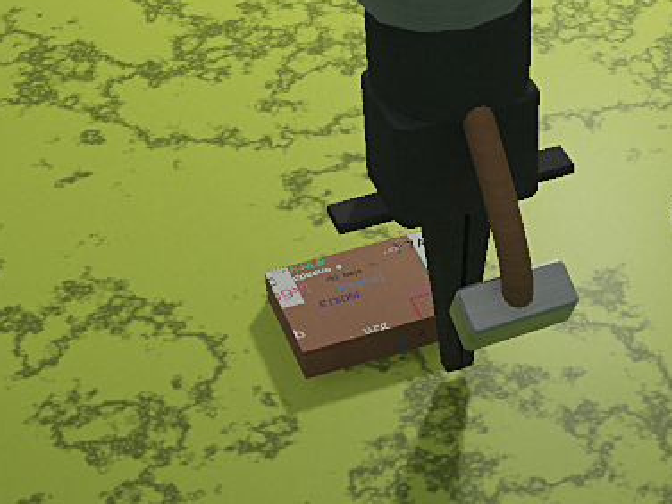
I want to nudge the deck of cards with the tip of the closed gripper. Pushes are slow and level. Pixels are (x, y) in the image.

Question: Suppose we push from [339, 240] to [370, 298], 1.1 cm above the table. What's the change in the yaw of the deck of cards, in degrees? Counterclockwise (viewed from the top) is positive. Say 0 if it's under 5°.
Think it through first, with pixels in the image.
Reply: In the image, it goes mostly down.
The center of mass is at [370, 301].
The push's line passes through the center of mass.
Pushing down, through the center of mass, slides it with almost no turn.
Answer: 0
